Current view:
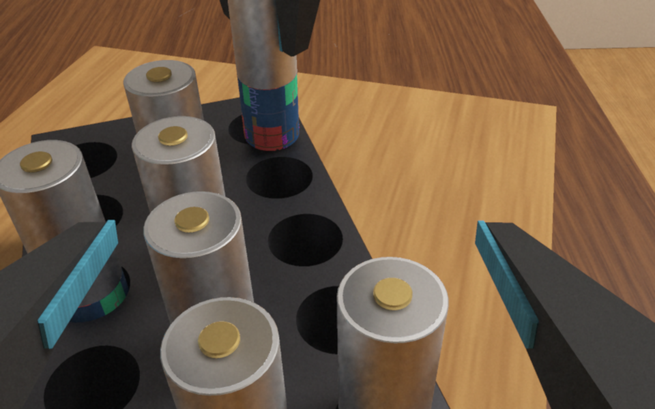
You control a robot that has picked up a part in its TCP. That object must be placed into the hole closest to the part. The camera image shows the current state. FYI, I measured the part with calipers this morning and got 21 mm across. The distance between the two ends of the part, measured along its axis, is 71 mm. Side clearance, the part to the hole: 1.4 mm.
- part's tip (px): (271, 133)
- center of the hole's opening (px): (258, 127)
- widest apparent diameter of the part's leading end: 55 px
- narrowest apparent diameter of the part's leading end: 36 px
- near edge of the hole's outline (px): (260, 144)
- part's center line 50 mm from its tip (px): (262, 14)
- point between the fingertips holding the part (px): (264, 35)
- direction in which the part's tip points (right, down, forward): [0.00, 0.68, 0.73]
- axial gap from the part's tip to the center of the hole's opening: 2 mm
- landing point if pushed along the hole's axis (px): (272, 137)
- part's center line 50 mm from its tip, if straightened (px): (260, 7)
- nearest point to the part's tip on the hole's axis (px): (258, 122)
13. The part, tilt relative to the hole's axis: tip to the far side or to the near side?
far side
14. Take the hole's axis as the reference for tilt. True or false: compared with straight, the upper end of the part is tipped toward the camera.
True
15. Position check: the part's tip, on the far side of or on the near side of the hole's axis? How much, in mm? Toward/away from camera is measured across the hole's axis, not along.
near side, 8 mm
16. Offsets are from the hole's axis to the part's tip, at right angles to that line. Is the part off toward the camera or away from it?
toward
